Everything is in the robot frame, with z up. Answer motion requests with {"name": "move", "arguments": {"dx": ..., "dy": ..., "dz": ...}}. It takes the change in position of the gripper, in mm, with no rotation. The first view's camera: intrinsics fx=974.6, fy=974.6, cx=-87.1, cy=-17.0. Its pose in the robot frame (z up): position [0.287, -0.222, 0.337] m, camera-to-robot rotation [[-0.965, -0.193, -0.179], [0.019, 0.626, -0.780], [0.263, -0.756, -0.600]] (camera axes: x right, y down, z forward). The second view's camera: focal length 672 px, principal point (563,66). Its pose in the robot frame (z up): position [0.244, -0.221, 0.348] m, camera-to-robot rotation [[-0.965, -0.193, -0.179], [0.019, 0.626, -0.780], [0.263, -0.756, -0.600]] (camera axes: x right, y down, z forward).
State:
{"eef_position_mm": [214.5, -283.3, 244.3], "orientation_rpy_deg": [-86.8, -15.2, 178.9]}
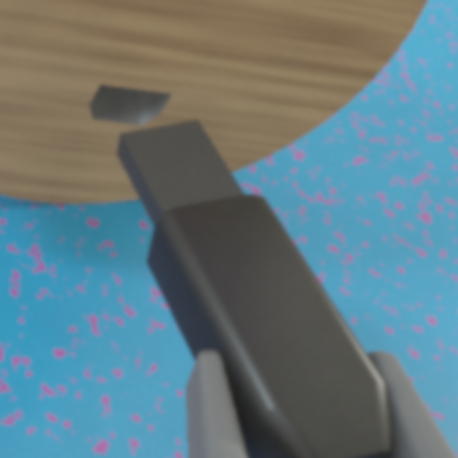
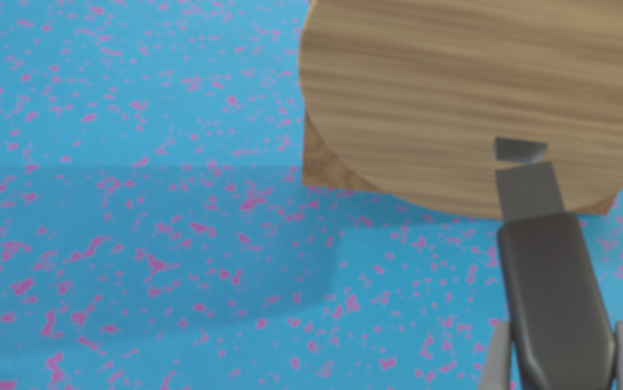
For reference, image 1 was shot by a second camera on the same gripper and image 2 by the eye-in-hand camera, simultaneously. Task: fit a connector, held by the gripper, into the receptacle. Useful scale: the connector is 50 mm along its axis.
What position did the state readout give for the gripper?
[214.5, -283.3, 244.3]
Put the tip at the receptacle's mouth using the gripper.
{"name": "move", "arguments": {"dx": 0.6, "dy": -11.0, "dz": -3.8}}
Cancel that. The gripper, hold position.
{"name": "move", "arguments": {"dx": 0.0, "dy": 0.0, "dz": 0.0}}
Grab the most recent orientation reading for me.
[-86.8, -15.2, 178.9]
